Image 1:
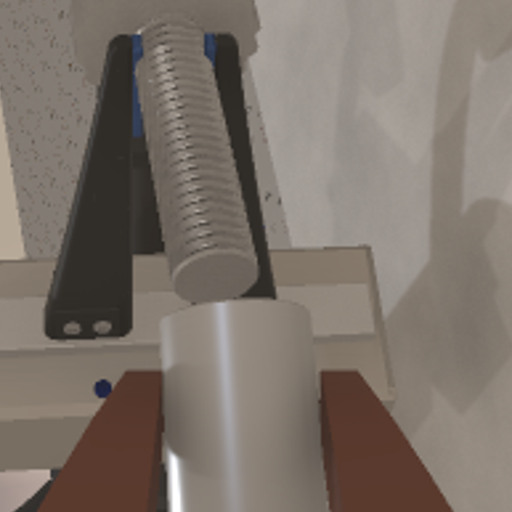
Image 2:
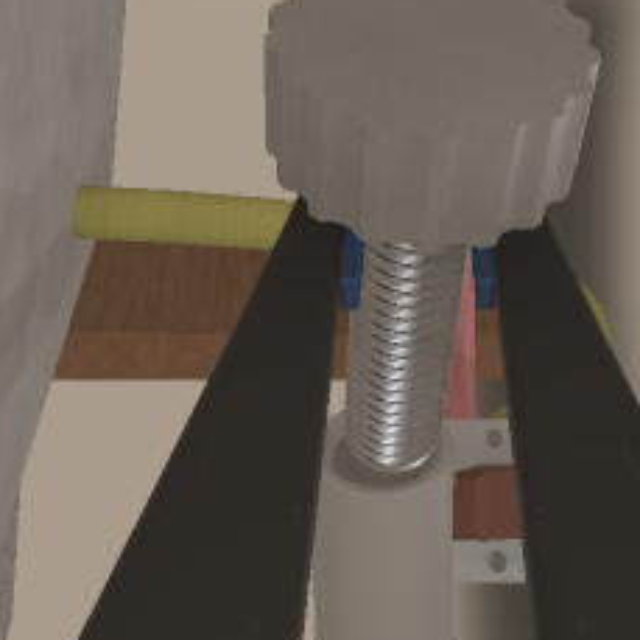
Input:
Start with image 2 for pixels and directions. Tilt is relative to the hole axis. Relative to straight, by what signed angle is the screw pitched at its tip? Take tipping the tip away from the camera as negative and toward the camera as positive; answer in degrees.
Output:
-21°
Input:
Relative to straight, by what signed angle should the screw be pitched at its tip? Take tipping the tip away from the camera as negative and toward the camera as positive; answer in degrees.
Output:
+21°
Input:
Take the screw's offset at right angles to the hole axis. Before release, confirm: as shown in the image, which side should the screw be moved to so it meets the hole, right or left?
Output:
Left
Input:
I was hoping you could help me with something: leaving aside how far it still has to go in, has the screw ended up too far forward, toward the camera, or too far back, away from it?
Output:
forward
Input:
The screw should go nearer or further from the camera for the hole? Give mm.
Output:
Further, 8 mm.
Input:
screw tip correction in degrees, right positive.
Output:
4
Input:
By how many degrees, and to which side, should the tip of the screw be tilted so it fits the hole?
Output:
4° to the right
